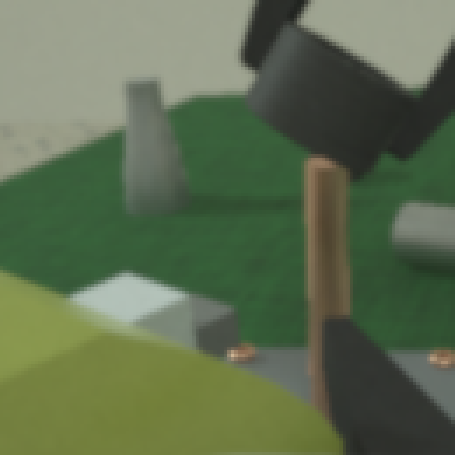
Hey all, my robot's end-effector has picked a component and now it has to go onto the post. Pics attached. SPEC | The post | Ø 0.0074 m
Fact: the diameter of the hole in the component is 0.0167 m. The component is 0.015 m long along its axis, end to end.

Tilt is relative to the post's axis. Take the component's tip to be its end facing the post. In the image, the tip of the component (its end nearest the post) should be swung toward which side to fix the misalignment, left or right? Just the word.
right

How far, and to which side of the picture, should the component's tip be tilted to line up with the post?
31.0° to the right

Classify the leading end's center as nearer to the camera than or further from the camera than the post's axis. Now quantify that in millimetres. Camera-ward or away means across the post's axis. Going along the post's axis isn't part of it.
Hard to tell from this view: probably between 9.0 mm nearer and 2.0 mm further. A closer look or another angle would help.

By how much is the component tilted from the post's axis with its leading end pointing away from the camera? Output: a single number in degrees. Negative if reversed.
-1.5

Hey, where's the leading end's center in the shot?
[308, 134]

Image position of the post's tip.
[326, 161]

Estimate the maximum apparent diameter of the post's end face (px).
42

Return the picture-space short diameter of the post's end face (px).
11

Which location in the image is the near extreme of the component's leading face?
[309, 151]

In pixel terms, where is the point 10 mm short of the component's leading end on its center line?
[339, 82]

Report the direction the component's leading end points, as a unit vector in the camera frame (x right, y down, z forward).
[-0.50, 0.84, 0.20]

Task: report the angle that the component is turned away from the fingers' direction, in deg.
0.0

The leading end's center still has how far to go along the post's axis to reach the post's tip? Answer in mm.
6.3 mm

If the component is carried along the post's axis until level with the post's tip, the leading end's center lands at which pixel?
[309, 170]

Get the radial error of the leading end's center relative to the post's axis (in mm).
6.3
